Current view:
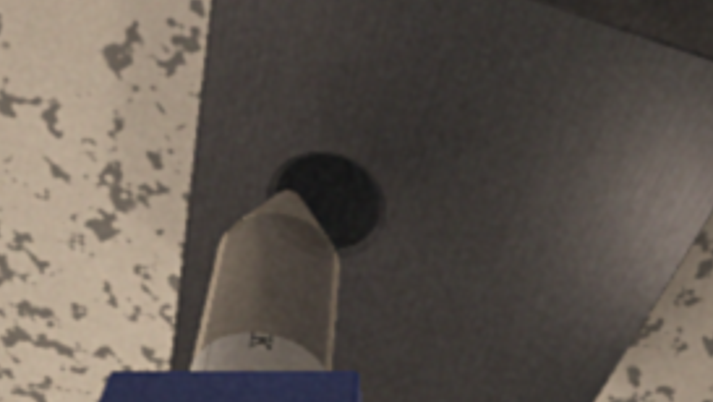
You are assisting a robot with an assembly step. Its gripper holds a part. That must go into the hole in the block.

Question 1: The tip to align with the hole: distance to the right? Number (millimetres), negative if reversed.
+5.8
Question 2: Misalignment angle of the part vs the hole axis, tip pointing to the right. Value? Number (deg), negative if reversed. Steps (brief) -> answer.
Tip at x=288, y=203
30 mm back along its center line: x=267, y=340
If it were straight, that would be at x=248, y=334
The difference has a component of 19.8 px to the right
At about 8.23 px/mm, that's 19.8 / 8.23 = 2.4 mm
Its rear end leans asin(2.4 / 30) = 5° that way, so its tip points to the left
Answer: -5
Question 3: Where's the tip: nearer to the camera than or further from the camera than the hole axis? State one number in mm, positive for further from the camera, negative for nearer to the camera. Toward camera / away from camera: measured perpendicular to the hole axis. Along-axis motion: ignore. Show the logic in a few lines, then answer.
Tip at x=288, y=203, hole at x=326, y=207
Gap along the axis ≈ 12.8 mm
Pushed straight in, it lands at x=301, y=158
Its miss has a component of 38.9 px nearer to the camera
Scale that way ≈ 5.54 px/mm
Offset = 38.9 / 5.54 = 7.0 mm
Answer: -7.0
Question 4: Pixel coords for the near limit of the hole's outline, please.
x=340, y=161
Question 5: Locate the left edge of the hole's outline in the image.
x=274, y=191
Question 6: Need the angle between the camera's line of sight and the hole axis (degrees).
33°
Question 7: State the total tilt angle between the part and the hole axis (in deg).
5°
